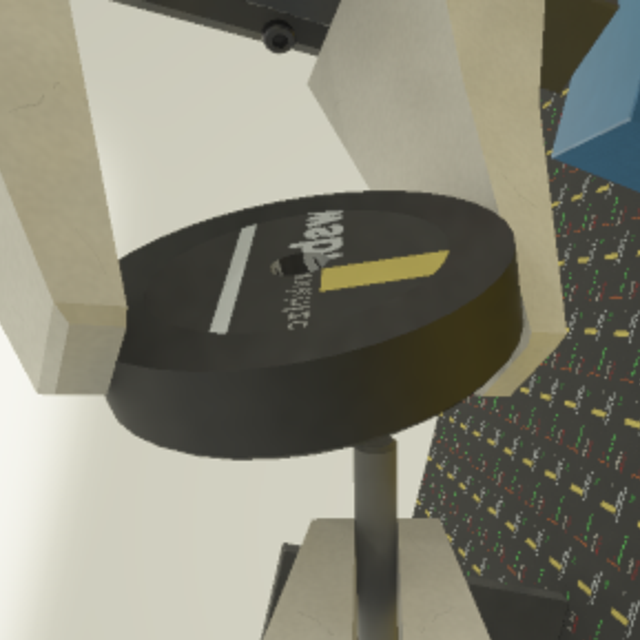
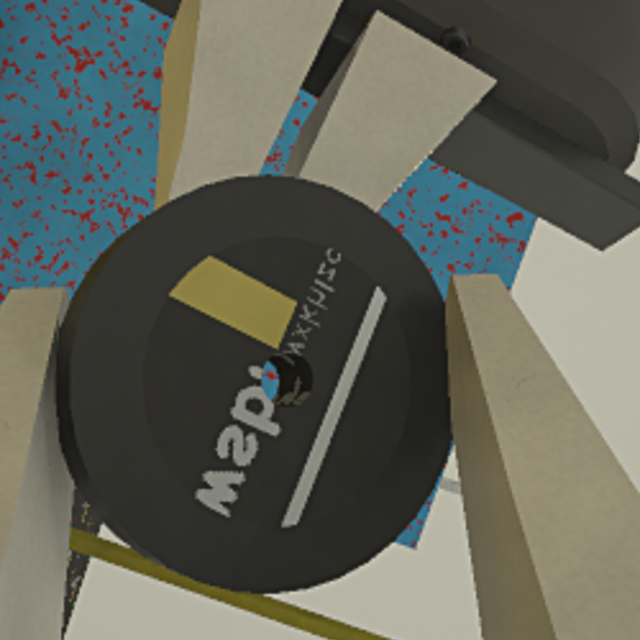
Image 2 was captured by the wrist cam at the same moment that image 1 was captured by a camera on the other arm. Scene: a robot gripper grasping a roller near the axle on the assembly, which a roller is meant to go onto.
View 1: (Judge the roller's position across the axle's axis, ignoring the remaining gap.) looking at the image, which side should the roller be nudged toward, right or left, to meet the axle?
right
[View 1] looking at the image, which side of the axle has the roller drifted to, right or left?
left
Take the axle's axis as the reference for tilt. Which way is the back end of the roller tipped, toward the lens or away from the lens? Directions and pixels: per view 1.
Toward the lens
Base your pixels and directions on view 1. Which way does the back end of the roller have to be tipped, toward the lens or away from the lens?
Away from the lens
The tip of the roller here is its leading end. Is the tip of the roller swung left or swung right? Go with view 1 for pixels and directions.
It's swung right.
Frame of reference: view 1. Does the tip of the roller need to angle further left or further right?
Further left
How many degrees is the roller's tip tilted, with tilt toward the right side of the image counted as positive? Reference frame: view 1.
11°
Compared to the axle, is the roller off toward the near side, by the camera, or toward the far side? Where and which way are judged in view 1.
Toward the near side, 2.7 mm.
